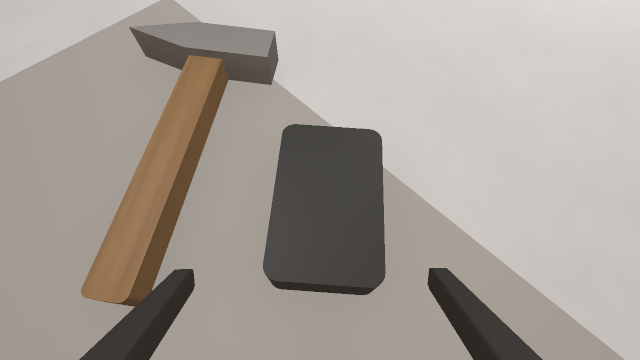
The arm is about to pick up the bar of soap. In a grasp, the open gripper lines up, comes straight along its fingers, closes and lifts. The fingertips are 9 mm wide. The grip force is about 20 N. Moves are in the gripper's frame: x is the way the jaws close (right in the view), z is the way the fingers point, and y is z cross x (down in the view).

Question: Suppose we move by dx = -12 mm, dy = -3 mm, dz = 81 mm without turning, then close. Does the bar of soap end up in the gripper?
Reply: No.
